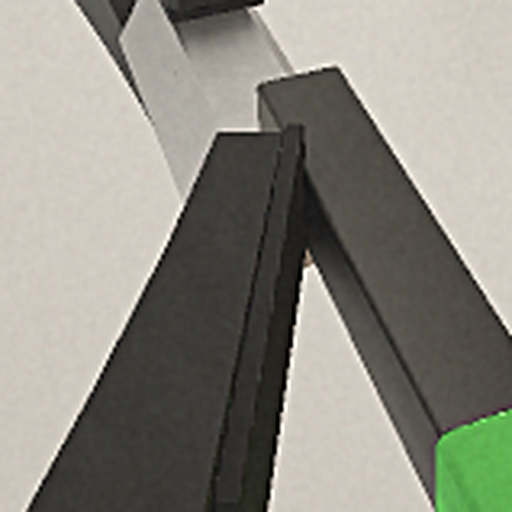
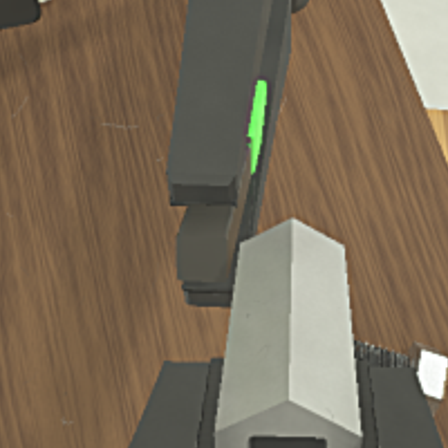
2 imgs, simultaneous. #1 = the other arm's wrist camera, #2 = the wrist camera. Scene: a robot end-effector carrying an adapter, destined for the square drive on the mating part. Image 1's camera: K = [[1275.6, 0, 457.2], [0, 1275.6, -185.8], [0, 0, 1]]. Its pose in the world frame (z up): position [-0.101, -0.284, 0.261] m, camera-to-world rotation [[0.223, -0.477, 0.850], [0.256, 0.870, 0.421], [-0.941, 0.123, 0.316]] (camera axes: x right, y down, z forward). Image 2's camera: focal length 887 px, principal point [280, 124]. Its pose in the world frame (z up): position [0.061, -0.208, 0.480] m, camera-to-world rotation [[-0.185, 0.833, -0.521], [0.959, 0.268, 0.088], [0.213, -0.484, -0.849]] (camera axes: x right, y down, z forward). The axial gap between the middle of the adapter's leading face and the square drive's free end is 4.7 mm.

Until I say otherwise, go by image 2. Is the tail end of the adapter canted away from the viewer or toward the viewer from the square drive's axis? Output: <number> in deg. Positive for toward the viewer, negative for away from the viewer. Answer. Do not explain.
0
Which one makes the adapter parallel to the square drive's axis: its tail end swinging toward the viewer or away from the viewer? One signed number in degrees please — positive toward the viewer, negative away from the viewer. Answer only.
0
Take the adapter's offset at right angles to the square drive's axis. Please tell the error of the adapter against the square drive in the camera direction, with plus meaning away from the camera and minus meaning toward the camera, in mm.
-4.0 mm
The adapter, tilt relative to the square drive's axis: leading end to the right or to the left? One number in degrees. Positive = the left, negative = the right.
2
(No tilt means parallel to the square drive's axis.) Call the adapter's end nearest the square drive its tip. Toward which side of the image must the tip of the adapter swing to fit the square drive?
Right
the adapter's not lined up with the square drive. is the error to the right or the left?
to the right
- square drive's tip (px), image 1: [300, 110]
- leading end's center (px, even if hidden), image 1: [283, 211]
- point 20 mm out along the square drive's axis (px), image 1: [251, 23]
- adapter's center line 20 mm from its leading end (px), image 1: [239, 123]
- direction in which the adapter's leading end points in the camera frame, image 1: [0.41, 0.31, -0.86]
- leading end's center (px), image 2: [291, 270]
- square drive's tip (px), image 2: [201, 259]
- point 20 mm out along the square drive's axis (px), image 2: [183, 320]
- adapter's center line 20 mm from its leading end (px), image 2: [290, 335]
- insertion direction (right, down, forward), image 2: [0.06, -0.35, 0.93]
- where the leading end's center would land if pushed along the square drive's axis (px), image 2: [292, 257]
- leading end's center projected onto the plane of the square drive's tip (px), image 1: [295, 235]
